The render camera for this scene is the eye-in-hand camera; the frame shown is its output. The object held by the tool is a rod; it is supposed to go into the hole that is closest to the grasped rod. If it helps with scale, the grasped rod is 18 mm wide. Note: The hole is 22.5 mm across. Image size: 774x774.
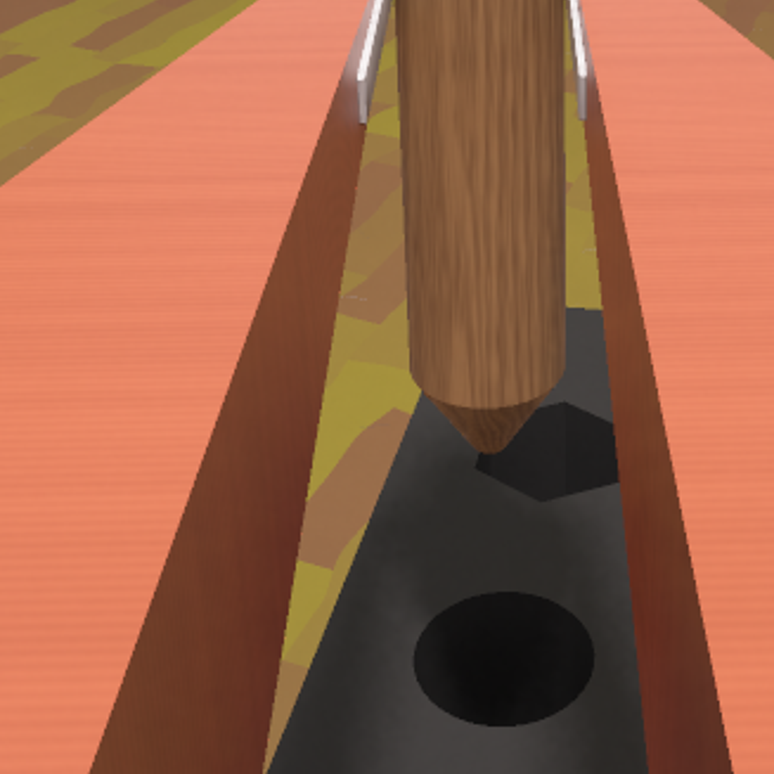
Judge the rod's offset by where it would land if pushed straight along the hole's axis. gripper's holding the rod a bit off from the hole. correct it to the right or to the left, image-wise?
to the right
